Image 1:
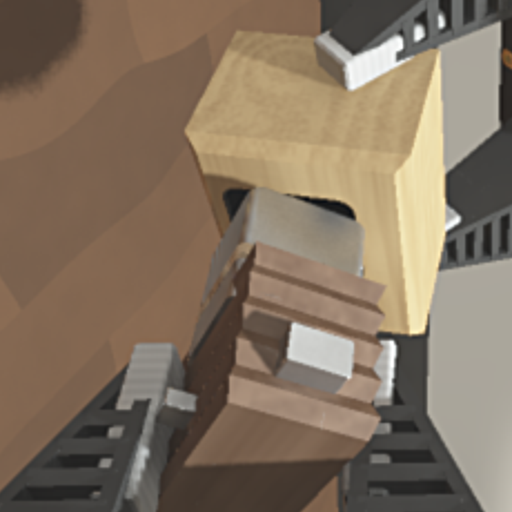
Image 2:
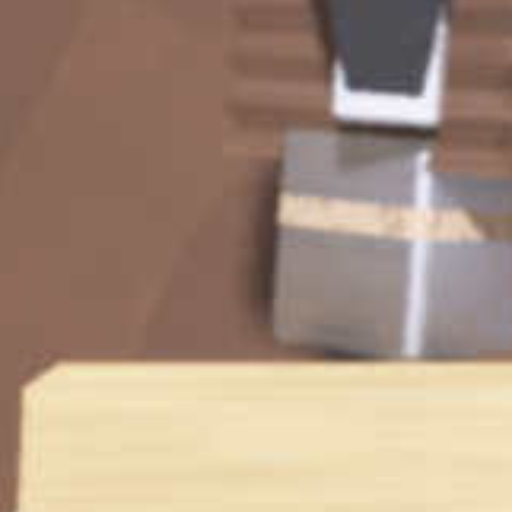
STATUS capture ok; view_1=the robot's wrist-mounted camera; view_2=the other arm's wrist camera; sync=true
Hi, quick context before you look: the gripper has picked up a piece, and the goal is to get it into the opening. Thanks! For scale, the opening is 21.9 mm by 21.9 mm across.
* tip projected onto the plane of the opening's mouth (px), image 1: (293, 227)
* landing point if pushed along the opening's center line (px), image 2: (397, 370)
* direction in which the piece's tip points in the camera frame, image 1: [-0.01, -0.67, 0.74]
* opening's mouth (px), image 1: (295, 236)
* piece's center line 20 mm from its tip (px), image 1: (273, 336)
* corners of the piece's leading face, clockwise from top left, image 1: (255, 183), (365, 224), (317, 289), (214, 254)
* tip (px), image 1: (288, 239)
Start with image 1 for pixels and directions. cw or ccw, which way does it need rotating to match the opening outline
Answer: ccw
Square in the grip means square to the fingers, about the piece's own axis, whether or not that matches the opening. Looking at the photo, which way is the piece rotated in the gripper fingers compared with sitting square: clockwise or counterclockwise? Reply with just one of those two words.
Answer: clockwise
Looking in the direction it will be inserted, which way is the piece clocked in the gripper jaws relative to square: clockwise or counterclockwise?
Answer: Clockwise
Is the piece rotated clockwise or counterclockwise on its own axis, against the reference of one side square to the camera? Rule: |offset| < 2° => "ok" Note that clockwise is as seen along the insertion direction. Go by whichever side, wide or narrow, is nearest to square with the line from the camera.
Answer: clockwise
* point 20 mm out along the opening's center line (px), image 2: (377, 191)
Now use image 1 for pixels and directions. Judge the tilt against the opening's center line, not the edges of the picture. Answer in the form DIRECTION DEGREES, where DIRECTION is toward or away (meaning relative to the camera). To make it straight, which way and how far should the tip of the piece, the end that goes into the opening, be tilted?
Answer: toward 8.1
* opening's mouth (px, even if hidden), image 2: (374, 370)
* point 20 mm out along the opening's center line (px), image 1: (260, 335)
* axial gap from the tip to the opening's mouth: 2.6 mm
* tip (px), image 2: (397, 346)
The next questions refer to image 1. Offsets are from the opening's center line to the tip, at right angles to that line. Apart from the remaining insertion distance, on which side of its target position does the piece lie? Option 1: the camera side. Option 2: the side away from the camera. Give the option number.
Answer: 1
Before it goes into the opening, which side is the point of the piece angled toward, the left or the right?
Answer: It's angled toward the left.
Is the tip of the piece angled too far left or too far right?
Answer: Too far left
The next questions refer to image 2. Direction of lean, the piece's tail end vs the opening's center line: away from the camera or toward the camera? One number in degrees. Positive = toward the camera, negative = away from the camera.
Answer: 11.0
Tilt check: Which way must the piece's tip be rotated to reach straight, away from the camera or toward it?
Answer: The tip must be rotated 11.0° toward the camera.
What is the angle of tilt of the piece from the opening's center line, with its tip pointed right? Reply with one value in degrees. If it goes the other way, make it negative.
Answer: -3.1
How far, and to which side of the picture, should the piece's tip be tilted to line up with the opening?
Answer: 3.1° to the right
